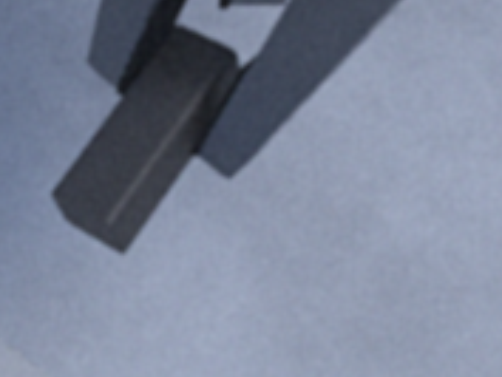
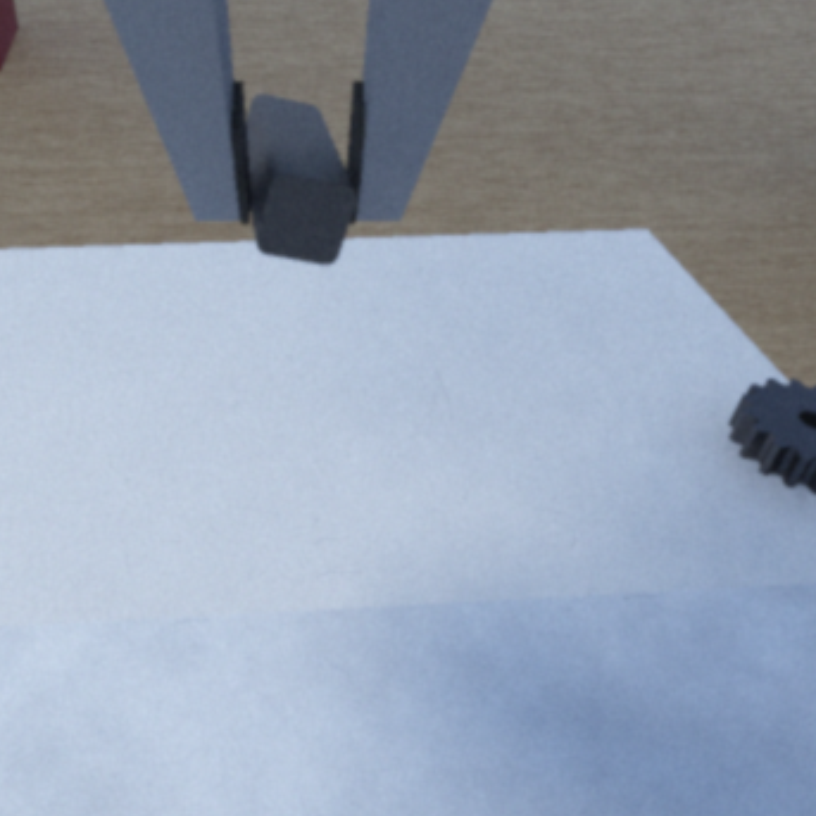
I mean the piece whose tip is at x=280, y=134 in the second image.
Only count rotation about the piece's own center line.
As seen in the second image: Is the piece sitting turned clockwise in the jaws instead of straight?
Yes
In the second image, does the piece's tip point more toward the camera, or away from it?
Away
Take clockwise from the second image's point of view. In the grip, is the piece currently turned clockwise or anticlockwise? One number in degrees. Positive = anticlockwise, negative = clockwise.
-15
